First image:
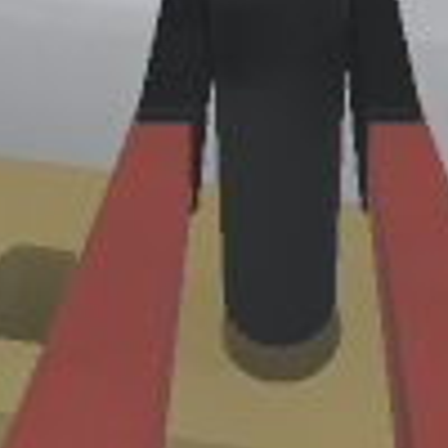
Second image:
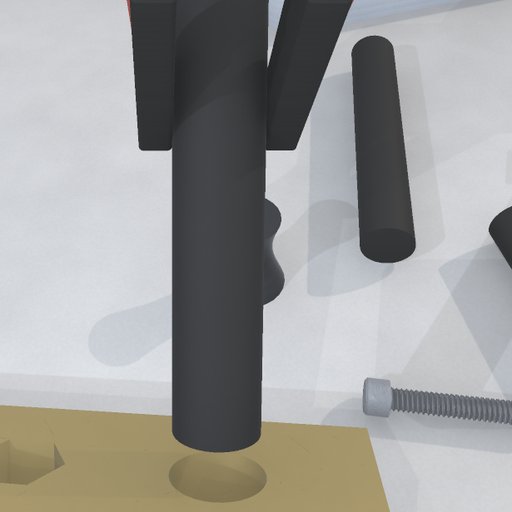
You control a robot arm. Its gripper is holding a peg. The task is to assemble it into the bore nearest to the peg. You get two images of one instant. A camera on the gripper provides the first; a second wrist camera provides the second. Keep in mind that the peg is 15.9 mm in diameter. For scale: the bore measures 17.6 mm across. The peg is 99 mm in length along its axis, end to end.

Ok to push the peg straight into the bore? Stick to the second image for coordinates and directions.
Yes. It's lined up and straight, so push it straight in.
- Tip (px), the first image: (279, 296)
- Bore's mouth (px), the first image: (281, 327)
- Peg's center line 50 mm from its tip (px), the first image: (279, 79)
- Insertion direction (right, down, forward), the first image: [0.00, 0.69, 0.72]
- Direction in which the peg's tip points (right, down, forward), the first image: [0.00, 0.69, 0.72]
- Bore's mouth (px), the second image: (217, 475)
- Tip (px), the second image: (216, 430)
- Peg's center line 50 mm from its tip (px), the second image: (218, 152)
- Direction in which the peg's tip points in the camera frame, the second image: [0.00, 0.99, 0.14]
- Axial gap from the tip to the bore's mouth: 8 mm
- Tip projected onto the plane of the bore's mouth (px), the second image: (216, 474)
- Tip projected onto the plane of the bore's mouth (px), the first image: (279, 325)
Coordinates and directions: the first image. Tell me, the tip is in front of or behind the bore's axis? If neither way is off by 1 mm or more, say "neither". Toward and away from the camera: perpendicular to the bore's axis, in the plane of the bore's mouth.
neither
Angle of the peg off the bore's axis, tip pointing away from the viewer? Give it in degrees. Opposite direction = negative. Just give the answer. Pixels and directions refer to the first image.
0
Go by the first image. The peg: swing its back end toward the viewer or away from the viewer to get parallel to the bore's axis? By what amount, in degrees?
0 degrees
